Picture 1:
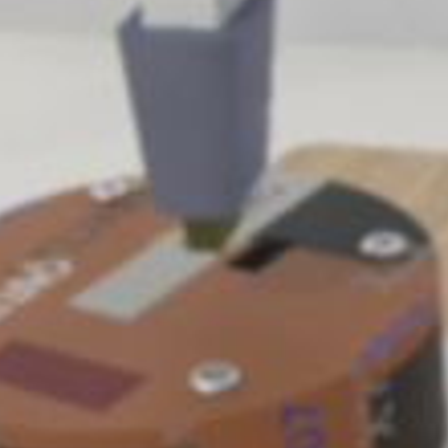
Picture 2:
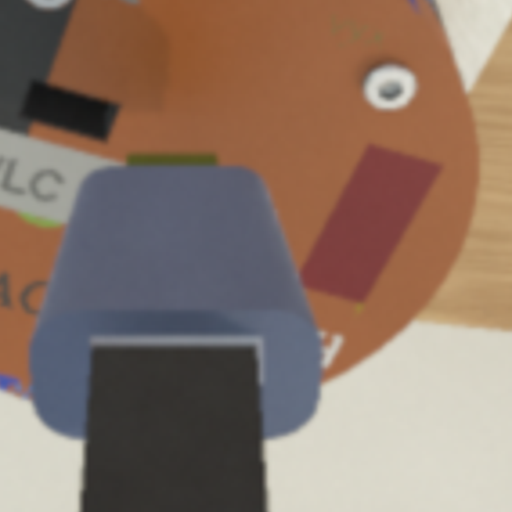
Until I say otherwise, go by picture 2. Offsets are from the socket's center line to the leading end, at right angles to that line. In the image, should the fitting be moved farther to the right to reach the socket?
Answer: No

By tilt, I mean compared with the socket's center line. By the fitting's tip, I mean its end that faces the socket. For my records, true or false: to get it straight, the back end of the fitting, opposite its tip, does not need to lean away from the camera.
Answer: False

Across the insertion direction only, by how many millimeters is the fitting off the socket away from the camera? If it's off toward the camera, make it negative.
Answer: +1 mm

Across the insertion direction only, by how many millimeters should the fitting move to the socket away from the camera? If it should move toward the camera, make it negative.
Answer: -1 mm

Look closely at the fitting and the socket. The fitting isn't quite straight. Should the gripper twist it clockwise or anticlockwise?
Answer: clockwise

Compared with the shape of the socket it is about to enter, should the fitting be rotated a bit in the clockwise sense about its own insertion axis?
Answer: Yes

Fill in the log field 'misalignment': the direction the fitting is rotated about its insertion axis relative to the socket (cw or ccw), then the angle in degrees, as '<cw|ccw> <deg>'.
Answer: ccw 19
